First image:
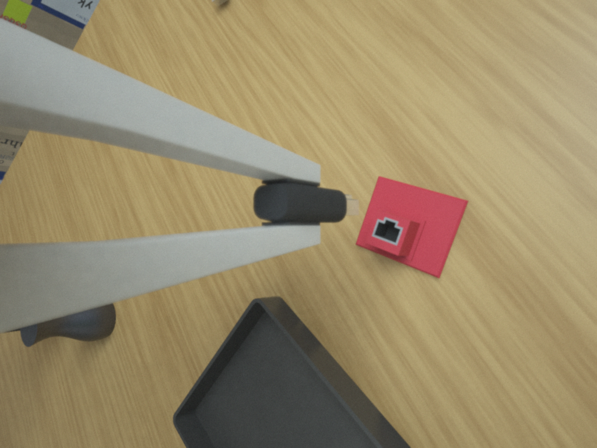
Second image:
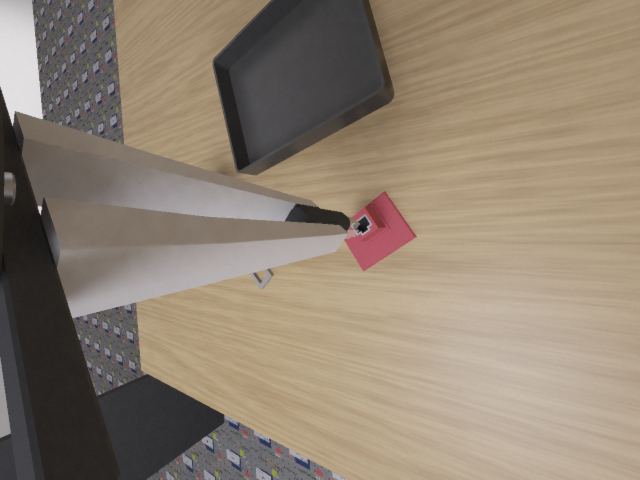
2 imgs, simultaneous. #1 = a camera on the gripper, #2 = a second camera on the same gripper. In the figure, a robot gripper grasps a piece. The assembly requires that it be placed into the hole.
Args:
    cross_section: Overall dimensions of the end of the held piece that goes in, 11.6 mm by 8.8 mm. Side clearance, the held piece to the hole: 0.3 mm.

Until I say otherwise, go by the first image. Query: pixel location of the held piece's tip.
[347, 207]
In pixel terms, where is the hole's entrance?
[387, 232]
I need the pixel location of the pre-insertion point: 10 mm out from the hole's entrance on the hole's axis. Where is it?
[379, 230]
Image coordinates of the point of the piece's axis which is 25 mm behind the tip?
[315, 205]
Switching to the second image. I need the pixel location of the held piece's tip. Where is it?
[350, 228]
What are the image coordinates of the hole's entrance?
[361, 224]
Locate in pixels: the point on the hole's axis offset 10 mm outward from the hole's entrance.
[355, 225]
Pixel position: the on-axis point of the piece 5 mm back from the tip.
[346, 227]
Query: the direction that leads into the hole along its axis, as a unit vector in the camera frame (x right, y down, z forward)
[0.56, -0.07, 0.83]
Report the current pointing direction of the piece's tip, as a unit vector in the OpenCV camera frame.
[0.59, 0.00, 0.81]
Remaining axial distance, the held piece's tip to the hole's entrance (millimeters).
35 mm
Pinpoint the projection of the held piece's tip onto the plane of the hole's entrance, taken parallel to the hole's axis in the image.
[373, 226]
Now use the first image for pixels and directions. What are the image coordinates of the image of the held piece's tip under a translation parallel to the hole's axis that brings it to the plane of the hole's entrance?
[378, 215]
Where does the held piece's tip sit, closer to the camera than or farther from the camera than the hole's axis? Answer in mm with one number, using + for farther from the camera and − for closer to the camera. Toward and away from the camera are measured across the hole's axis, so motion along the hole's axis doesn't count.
6
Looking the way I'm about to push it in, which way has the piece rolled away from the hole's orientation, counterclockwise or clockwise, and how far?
Counterclockwise, 19°.
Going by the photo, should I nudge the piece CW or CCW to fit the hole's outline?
Nudge it 19° CW.
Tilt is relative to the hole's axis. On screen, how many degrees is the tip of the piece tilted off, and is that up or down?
4°, up
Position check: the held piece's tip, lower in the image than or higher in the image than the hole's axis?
higher
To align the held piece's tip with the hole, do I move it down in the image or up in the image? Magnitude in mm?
7 mm down
